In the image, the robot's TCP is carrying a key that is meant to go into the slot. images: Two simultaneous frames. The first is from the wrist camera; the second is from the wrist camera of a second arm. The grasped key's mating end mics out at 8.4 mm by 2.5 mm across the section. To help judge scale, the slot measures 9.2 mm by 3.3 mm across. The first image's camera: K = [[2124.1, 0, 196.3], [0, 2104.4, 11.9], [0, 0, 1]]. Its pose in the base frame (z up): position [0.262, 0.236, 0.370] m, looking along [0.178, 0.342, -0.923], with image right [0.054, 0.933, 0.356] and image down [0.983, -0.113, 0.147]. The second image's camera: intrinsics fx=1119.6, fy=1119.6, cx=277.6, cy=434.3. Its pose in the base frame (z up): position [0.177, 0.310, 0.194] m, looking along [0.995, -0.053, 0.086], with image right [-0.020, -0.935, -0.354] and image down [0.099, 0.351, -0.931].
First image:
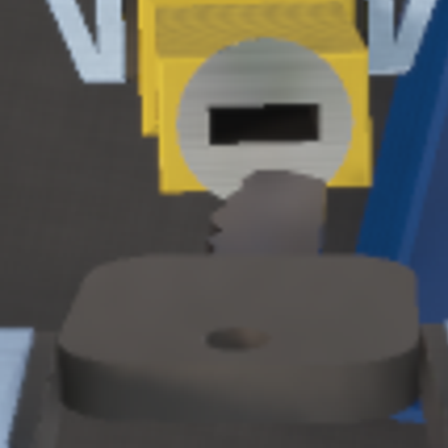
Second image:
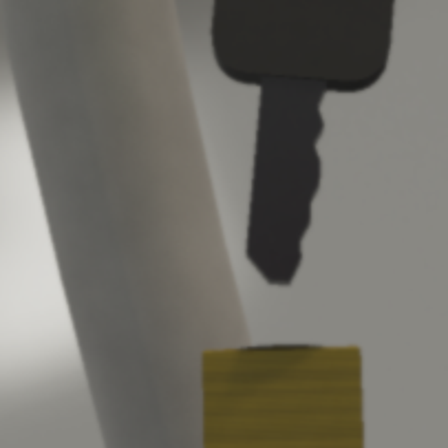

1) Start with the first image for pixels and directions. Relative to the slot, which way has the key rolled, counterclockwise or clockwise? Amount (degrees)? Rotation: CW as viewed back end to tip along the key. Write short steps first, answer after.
Across its tip, its midline runs from [256, 186] to [289, 186]
Matched to the slot, that would run from [256, 186] to [289, 186]
So it's rolled about 0°
=> 0°
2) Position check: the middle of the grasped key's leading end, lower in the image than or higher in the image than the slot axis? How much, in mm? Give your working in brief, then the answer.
Tip at [272, 186], slot at [264, 123]
Gap along the axis ≈ 9.1 mm
Pushed straight in, it lands at [265, 157]
Its miss has a component of 34.0 px down in the image
Scale that way ≈ 11.8 px/mm
Offset = 34.0 / 11.8 = 2.9 mm
=> Lower, 2.9 mm
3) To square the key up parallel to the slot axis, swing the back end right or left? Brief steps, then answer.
Tip at [272, 186]
30 mm back along its center line: [249, 307]
If it were straight, that would be at [302, 306]
The difference has a component of 53.0 px left
At about 15.67 px/mm, that's 53.0 / 15.67 = 3.4 mm
Its back end leans asin(3.4 / 30) = 7° that way, so its tip points right
=> Right
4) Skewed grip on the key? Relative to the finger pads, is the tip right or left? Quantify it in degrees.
Right, 4°
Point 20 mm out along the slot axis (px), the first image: [281, 186]
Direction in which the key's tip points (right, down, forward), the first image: [0.08, -0.18, 0.98]
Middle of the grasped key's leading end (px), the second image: [279, 282]
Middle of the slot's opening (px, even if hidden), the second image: [281, 355]
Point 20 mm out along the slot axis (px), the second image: [277, 183]
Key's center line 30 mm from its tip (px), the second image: [301, 36]
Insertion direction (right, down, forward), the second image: [0.03, 0.99, -0.10]
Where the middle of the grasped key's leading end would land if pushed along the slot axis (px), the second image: [281, 360]
